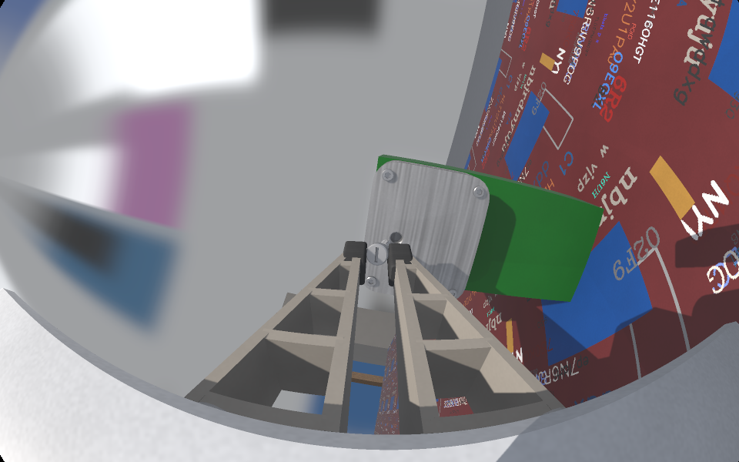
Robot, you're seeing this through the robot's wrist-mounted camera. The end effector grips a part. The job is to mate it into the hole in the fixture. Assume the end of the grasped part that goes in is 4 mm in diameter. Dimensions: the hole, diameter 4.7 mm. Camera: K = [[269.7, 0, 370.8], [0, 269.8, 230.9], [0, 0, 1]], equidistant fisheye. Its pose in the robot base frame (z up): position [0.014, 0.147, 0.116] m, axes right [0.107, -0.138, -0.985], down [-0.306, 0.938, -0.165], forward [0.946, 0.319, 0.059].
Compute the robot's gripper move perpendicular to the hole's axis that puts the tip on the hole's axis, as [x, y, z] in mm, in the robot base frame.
[0.0, -2.4, -3.7]
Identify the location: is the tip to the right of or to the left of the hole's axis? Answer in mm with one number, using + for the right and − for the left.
-3.8
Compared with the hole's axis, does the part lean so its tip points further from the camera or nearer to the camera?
further
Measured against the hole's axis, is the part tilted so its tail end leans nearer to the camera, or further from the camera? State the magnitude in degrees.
nearer, 9 deg
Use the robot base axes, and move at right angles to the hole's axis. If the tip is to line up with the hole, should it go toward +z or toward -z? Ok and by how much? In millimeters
-z, 3.7 mm
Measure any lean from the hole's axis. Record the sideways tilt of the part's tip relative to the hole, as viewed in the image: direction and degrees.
Right, 8°
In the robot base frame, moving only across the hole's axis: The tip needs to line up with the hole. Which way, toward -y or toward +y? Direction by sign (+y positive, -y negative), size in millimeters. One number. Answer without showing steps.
-2.4
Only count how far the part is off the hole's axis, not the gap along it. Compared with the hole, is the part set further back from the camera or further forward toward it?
Further back
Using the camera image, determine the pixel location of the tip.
(386, 244)
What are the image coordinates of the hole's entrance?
(396, 238)
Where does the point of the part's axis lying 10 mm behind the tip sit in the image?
(381, 249)
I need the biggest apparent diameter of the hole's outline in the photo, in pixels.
11 px
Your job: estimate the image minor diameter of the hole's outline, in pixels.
11 px
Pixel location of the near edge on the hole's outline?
(396, 233)
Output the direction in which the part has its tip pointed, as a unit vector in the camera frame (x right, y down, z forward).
[0.22, -0.15, 0.96]
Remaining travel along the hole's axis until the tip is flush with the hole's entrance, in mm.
2.0 mm
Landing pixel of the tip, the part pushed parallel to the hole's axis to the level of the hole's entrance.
(386, 242)
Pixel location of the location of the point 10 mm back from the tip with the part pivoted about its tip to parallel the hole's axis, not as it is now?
(384, 253)
